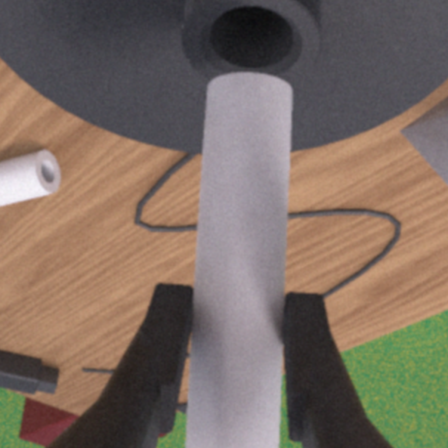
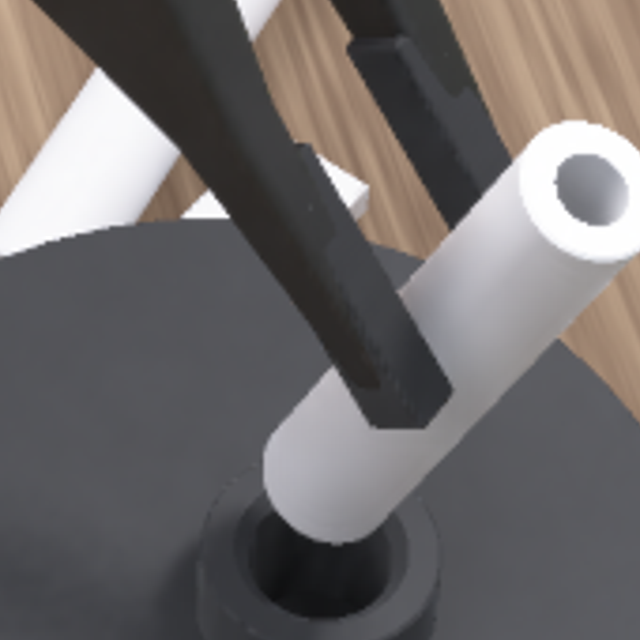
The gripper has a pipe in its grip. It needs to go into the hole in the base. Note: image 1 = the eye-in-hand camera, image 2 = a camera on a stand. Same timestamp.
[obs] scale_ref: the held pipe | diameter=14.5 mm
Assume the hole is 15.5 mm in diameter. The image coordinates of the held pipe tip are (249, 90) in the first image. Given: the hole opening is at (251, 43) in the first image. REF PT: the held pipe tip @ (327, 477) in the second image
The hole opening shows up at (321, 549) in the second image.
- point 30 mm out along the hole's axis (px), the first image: (241, 173)
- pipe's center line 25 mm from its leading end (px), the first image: (242, 233)
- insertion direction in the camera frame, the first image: [0.02, -0.82, 0.57]
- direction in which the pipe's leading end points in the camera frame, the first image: [0.04, -0.97, 0.24]
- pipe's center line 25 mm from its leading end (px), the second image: (415, 382)
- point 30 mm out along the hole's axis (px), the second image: (337, 377)
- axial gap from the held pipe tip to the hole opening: 0.012 m
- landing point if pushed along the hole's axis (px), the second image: (321, 545)
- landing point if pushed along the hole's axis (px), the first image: (253, 42)
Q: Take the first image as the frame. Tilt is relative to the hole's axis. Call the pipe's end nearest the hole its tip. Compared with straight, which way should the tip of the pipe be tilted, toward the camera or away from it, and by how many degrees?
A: Away from the camera, 21.0°
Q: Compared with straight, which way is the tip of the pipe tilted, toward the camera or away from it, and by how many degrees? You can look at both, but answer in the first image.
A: Toward the camera, 21.0°
